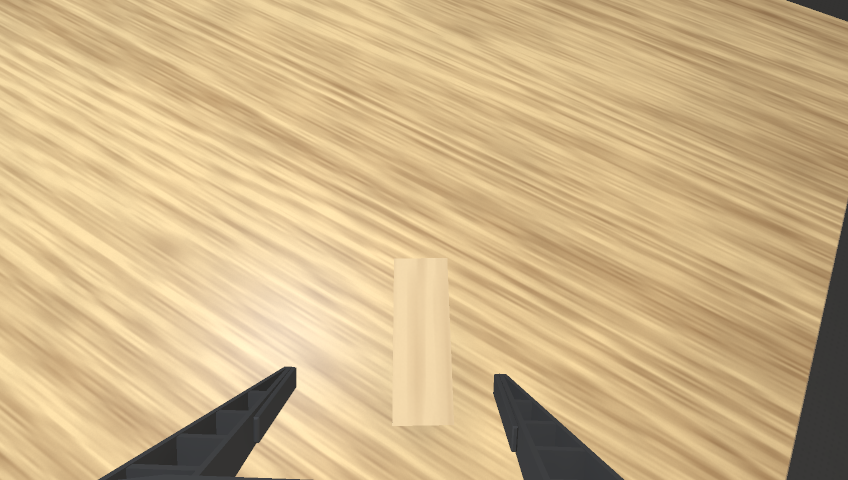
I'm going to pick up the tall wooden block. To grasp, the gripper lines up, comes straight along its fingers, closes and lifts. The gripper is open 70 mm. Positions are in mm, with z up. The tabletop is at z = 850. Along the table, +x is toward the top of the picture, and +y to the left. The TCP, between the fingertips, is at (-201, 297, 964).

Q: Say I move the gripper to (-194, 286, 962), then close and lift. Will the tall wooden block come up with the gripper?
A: Yes

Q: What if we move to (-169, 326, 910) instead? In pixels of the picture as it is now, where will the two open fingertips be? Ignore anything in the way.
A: (275, 319) and (414, 324)

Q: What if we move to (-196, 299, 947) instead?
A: (303, 366) and (480, 372)

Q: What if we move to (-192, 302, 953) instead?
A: (294, 355) and (475, 361)

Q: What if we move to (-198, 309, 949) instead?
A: (275, 372) and (455, 378)

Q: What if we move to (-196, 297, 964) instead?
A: (298, 360) and (492, 367)

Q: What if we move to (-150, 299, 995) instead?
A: (283, 207) and (491, 213)
